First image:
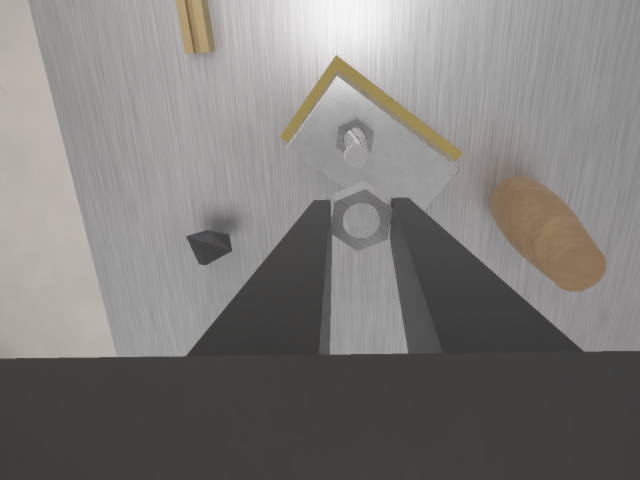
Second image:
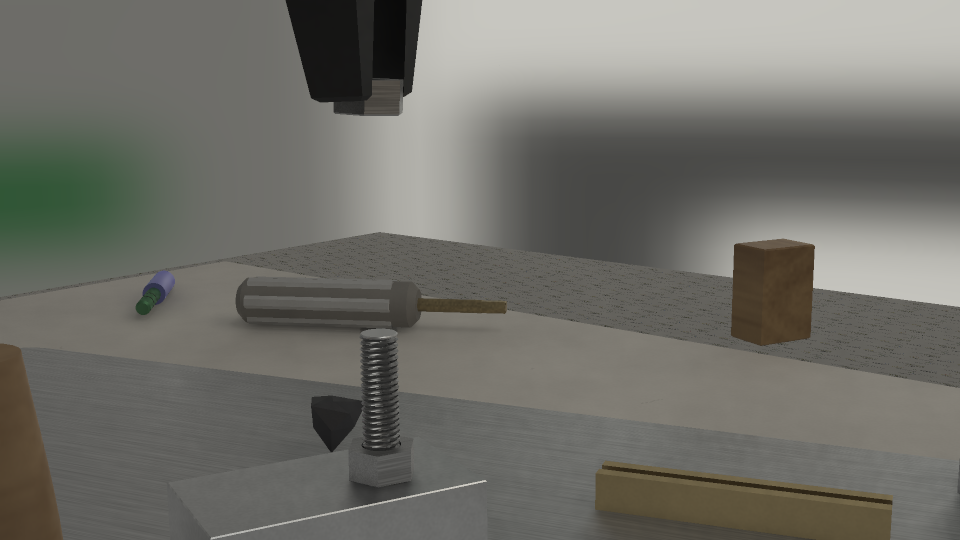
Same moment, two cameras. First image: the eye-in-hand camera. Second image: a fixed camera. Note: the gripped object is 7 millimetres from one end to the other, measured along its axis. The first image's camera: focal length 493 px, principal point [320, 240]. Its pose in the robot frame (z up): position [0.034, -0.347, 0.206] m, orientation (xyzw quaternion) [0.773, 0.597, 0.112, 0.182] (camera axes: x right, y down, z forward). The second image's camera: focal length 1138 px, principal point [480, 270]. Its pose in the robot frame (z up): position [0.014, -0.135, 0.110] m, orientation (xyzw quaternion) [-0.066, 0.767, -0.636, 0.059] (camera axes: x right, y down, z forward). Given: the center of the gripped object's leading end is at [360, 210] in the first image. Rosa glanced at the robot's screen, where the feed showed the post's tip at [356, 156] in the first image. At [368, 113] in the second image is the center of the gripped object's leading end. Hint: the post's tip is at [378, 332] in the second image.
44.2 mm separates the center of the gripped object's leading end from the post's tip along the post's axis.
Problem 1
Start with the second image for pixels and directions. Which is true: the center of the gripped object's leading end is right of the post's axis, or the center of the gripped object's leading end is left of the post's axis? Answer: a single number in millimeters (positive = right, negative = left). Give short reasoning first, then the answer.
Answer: Leading end at [368, 113], post at [378, 332]
Gap along the axis ≈ 44.2 mm
Pushed straight on, it lands at [374, 332]
Its miss has a component of 4.6 px left
Scale that way ≈ 4.92 px/mm
Offset = 4.6 / 4.92 = 0.9 mm
So: -0.9
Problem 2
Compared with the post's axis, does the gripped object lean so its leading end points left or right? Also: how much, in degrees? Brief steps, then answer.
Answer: Leading end at [368, 113]
10 mm back along its center line: [369, 62]
If it were straight, that would be at [367, 62]
The difference has a component of 2.1 px right
At about 5.14 px/mm, that's 2.1 / 5.14 = 0.4 mm
Its back end leans asin(0.4 / 10) = 2° that way, so its leading end points left
So: 2° left
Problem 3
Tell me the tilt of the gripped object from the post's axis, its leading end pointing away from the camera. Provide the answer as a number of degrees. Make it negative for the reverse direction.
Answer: 1
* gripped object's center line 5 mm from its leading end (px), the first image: [361, 218]
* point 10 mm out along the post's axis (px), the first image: [357, 165]
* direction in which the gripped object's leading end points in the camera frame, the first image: [0.05, -0.38, 0.92]
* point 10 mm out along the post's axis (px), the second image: [377, 284]
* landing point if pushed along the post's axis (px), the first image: [356, 160]
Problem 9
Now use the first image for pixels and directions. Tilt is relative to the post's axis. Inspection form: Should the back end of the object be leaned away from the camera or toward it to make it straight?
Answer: The back end should be leaned 2° away from the camera.
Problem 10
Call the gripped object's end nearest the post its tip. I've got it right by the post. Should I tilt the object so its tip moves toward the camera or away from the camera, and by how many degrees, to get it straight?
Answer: Tip toward the camera, 2°
